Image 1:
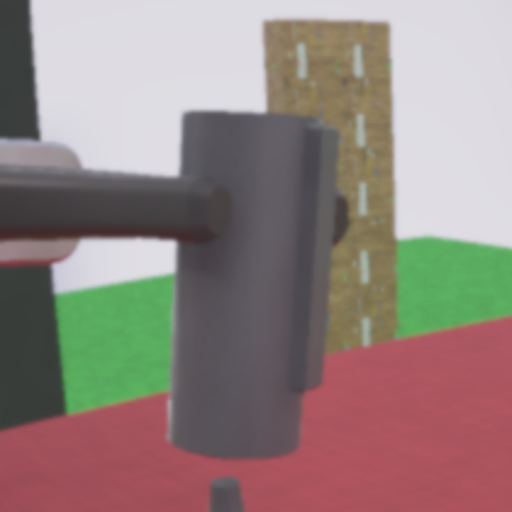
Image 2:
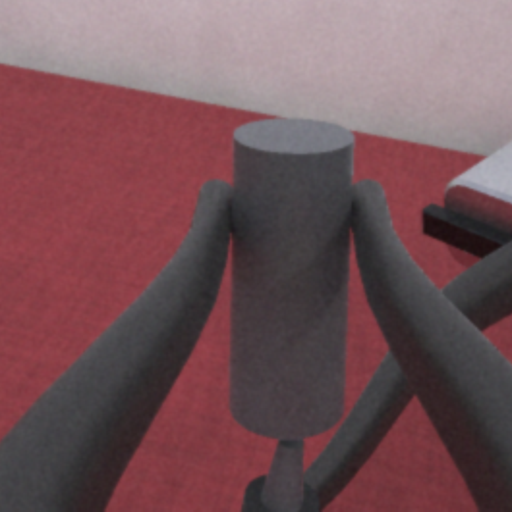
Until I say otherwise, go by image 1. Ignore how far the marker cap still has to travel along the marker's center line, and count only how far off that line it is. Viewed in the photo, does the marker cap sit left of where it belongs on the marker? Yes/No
No
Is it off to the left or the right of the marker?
right
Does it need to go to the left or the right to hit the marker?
left
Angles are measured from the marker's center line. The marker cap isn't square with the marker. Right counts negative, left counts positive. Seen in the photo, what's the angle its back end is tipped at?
-6°
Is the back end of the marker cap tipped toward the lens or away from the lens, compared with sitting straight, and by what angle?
Away from the lens, 4°
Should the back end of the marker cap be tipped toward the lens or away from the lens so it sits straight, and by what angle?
Toward the lens, 4°
